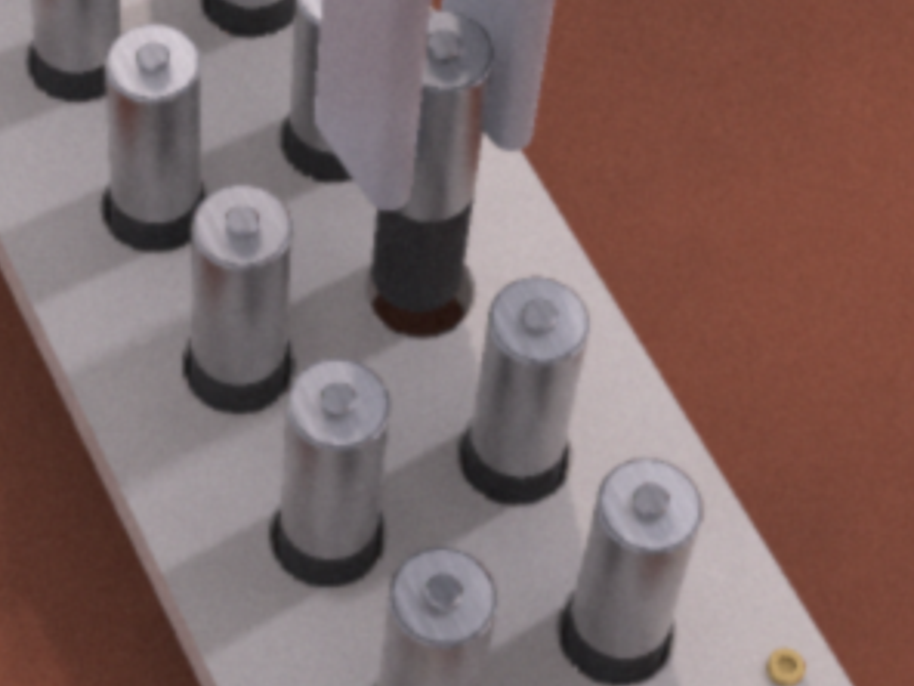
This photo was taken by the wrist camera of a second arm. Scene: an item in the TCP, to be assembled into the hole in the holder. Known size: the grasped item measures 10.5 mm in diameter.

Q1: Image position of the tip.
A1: (416, 273)
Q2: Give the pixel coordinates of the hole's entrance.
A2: (420, 290)
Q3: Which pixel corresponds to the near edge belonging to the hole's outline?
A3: (415, 335)
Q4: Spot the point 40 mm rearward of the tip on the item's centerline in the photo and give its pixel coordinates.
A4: (440, 72)
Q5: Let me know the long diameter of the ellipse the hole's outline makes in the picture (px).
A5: 105 px
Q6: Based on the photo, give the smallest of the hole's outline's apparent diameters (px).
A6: 90 px
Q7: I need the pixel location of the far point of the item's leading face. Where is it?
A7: (421, 235)
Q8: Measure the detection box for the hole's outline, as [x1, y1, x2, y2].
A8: [368, 245, 472, 336]
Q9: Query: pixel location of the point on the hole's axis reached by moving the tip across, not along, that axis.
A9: (422, 276)
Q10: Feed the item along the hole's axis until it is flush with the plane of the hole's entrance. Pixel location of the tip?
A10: (415, 287)
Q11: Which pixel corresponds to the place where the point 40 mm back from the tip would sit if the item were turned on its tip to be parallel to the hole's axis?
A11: (440, 71)
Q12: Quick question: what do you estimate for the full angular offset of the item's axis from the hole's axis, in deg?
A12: 0 deg
